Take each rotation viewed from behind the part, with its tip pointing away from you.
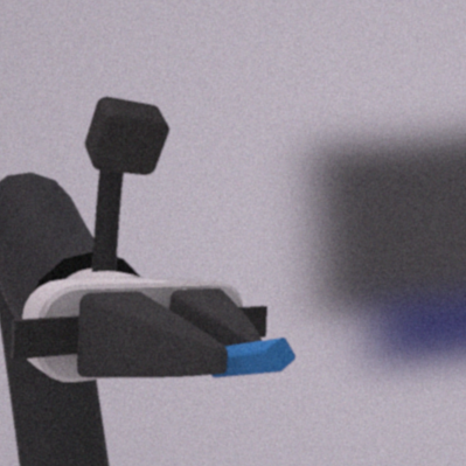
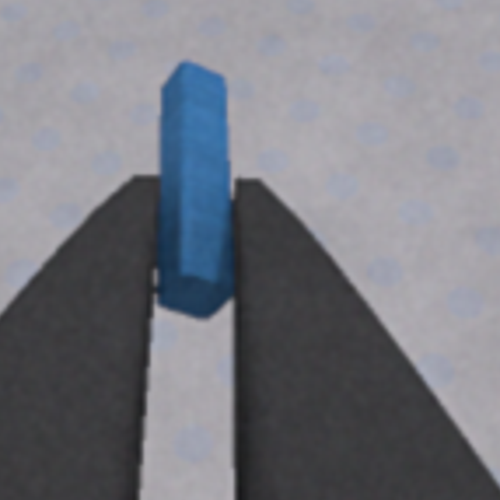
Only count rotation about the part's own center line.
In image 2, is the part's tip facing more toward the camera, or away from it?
Away
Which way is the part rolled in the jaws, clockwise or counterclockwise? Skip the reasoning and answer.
Clockwise
